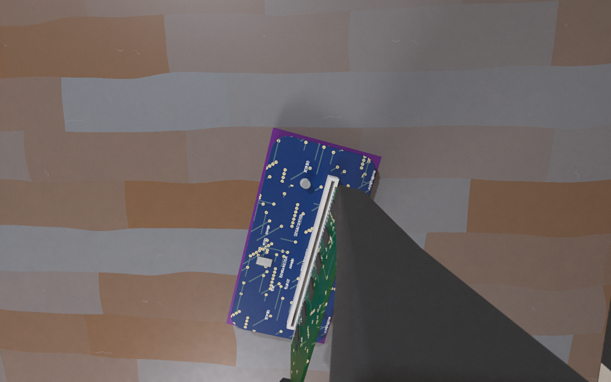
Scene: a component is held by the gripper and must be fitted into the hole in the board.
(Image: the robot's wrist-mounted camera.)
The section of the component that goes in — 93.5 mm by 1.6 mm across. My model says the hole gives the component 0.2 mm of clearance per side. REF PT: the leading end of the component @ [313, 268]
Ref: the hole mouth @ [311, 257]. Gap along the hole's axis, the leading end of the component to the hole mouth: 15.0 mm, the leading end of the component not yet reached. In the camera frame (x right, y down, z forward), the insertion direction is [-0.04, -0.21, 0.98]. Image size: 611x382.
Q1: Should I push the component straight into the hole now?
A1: Yes. It's lined up and straight, so guide it straight in.
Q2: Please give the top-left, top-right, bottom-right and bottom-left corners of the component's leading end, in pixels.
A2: [333, 190], [336, 191], [294, 338], [291, 338]
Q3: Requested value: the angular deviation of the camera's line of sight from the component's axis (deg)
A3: 25
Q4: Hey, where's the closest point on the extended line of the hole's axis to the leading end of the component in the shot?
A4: [313, 268]
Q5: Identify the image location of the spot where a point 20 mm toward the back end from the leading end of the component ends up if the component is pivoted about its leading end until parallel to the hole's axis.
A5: [315, 286]
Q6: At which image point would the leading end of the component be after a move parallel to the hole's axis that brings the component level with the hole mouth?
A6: [311, 257]
